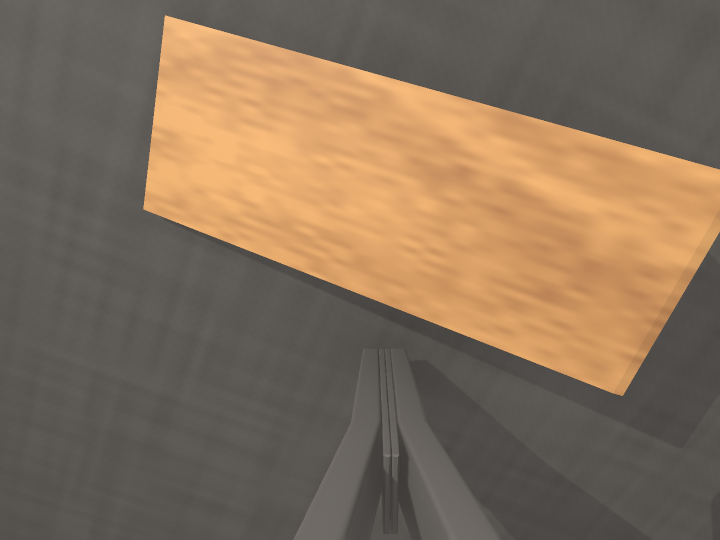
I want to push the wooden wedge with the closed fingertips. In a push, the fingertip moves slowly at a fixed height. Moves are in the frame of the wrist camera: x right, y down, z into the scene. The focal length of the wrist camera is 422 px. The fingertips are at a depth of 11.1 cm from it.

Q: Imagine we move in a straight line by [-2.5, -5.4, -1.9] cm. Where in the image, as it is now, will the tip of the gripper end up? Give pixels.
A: [275, 155]

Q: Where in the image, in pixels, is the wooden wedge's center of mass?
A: [448, 210]

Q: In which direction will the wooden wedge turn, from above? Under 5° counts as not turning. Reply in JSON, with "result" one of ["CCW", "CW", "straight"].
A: {"result": "CW"}
